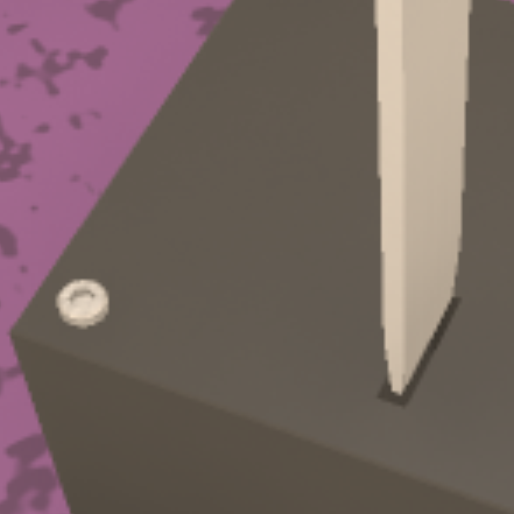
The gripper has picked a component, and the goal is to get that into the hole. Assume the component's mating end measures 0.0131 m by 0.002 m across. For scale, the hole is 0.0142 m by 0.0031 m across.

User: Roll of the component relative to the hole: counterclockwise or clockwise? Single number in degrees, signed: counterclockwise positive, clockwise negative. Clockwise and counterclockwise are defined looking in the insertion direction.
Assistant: 0.0

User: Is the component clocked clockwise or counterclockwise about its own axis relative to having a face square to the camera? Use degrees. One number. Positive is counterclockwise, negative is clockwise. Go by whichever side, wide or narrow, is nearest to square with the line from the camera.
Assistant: -22.4

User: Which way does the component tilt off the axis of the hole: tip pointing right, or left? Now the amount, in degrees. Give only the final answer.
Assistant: 0.0°

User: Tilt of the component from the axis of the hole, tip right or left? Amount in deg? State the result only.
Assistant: 0.0°

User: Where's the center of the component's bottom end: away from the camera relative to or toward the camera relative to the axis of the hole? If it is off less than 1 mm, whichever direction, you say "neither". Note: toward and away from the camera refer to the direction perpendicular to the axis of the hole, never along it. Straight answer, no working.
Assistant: Toward

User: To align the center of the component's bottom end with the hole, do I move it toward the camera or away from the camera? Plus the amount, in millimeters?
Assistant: Away, 2.4 mm

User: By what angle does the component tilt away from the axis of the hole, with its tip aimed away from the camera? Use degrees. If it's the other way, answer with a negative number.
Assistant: +0.1
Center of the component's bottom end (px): [422, 343]
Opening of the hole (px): [419, 347]
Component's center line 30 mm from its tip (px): [424, 114]
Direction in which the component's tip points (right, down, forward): [0.01, 0.49, 0.87]
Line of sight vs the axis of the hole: 36.6°
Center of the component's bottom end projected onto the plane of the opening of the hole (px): [422, 367]
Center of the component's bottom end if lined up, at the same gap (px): [419, 323]
